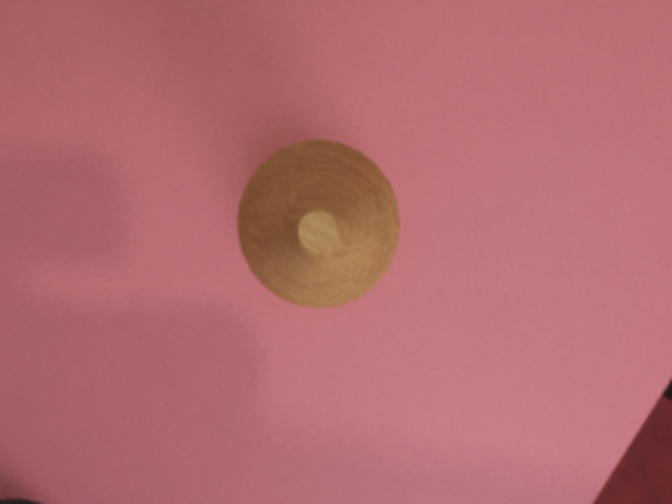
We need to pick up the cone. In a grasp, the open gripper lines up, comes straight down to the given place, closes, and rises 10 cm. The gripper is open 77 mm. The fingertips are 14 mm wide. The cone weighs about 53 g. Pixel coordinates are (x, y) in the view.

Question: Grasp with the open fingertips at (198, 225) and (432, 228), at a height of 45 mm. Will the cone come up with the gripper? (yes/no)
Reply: yes
